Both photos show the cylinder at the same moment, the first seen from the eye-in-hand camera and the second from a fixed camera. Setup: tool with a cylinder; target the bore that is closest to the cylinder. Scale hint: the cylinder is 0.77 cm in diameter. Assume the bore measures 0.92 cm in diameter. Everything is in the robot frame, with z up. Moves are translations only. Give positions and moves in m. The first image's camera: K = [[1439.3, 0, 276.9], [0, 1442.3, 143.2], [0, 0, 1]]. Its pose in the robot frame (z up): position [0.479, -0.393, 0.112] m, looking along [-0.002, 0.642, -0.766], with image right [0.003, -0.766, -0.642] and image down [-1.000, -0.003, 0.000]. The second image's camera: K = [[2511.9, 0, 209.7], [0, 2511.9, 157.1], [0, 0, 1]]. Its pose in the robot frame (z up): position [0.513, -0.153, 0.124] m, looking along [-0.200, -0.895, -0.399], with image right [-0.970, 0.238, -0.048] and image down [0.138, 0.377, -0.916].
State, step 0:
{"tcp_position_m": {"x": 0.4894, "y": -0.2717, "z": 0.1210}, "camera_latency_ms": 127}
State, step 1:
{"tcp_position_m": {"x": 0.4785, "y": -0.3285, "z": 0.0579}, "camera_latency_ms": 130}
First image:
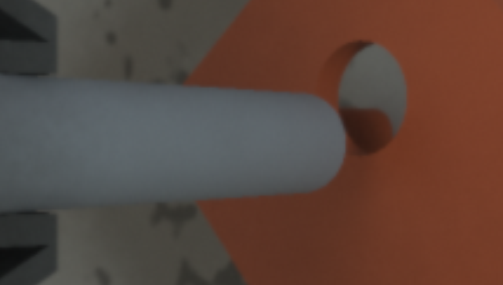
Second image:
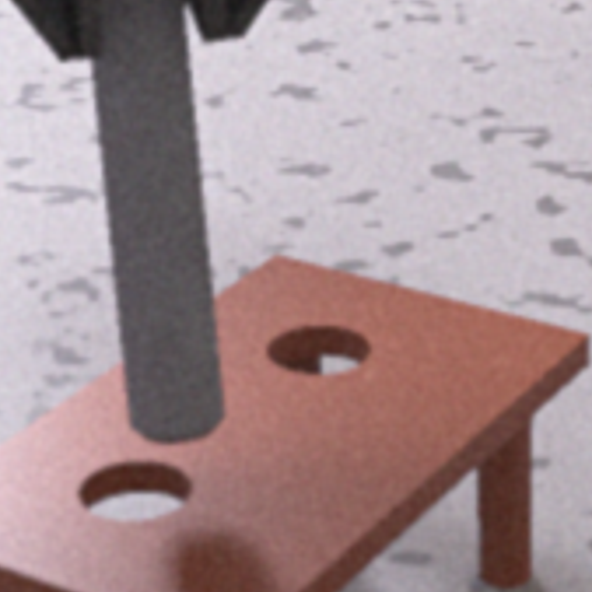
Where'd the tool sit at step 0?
{"x": 0.4894, "y": -0.2717, "z": 0.1210}

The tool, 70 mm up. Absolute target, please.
{"x": 0.4785, "y": -0.3285, "z": 0.1279}

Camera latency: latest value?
130 ms

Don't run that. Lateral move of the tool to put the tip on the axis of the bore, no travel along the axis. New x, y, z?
{"x": 0.4821, "y": -0.3297, "z": 0.0579}
